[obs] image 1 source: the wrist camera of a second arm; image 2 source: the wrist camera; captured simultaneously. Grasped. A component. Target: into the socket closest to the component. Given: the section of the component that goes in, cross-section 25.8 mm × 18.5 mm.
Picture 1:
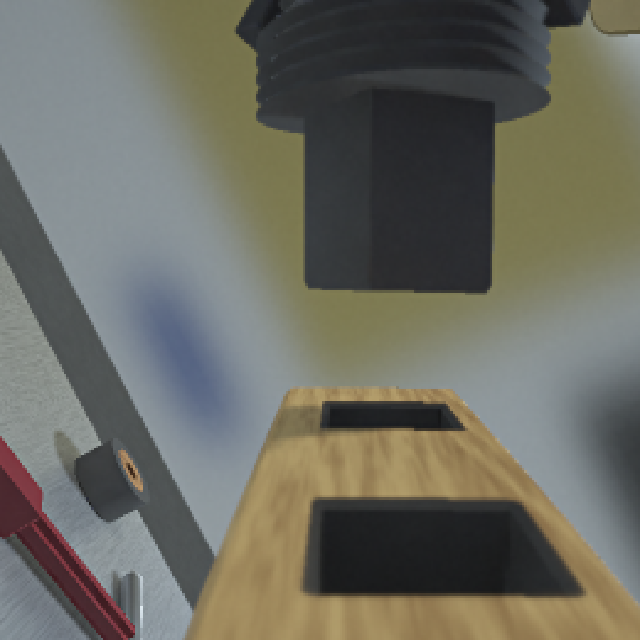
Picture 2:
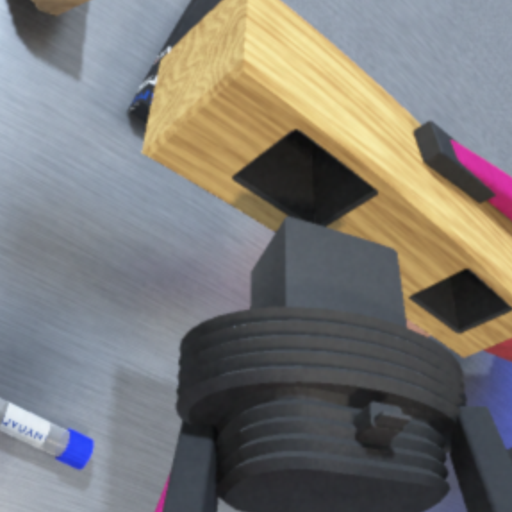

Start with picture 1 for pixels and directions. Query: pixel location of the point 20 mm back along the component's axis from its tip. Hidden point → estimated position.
(393, 157)

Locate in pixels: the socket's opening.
(388, 414)

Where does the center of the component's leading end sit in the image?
(392, 290)

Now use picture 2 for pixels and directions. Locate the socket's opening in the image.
(306, 184)

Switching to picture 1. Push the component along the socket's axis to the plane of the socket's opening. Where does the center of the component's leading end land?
(391, 418)

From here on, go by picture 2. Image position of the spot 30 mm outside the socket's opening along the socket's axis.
(311, 289)

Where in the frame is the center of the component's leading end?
(323, 257)

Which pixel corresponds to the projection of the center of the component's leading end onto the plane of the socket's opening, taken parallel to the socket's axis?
(319, 193)

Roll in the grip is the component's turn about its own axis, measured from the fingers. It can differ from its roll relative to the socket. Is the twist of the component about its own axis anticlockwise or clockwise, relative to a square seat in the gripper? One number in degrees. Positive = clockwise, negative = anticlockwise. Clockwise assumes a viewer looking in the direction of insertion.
26

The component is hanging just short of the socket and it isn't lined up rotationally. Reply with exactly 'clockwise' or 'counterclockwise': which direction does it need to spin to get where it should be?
clockwise

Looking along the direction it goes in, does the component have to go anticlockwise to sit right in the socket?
No

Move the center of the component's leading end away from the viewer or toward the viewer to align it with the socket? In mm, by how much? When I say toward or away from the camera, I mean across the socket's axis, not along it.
toward, 2.9 mm

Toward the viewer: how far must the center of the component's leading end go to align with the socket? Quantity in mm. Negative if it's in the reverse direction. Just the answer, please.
2.9

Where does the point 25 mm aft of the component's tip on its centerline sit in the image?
(328, 357)

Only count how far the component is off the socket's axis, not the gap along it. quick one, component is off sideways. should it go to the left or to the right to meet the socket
to the left

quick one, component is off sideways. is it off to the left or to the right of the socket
to the right

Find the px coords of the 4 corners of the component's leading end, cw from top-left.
(286, 215), (393, 248), (353, 293), (254, 267)
